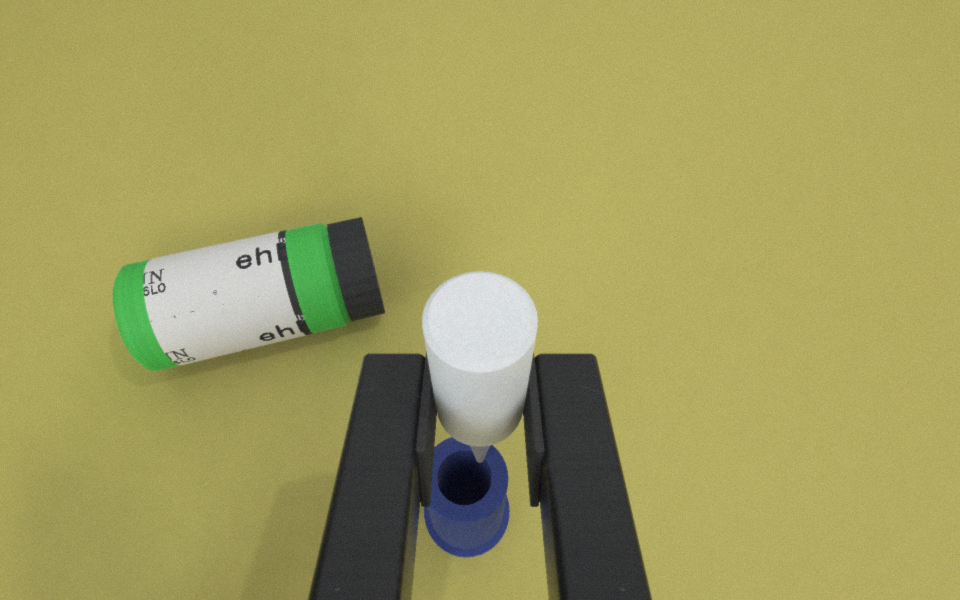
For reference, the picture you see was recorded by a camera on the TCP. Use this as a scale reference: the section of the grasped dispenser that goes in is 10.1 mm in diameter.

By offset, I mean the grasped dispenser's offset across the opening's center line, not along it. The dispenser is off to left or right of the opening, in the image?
Right
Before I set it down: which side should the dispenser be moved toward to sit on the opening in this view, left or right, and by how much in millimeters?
Left, 4.1 millimeters
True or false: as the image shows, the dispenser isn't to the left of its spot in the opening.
True
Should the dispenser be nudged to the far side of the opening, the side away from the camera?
No
